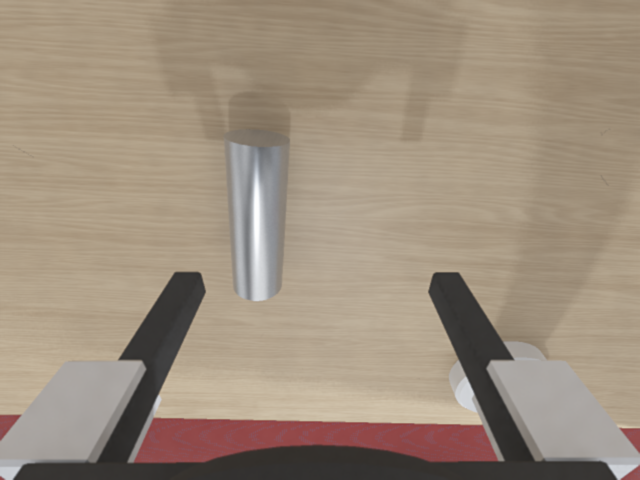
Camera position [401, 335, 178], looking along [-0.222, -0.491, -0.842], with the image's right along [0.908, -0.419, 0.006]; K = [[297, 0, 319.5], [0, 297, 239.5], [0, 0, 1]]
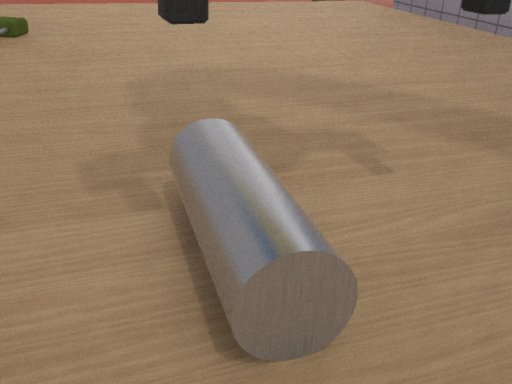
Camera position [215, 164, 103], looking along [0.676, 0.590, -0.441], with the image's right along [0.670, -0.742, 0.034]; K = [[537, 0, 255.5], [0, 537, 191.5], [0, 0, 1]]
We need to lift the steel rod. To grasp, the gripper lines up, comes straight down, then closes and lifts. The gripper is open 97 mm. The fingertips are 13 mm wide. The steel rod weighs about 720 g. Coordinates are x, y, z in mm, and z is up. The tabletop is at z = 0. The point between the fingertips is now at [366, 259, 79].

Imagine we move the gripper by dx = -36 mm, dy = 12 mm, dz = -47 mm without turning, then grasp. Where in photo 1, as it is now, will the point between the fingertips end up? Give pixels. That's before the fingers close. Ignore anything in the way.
[252, 232]

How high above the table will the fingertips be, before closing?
32 mm

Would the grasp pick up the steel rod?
No.
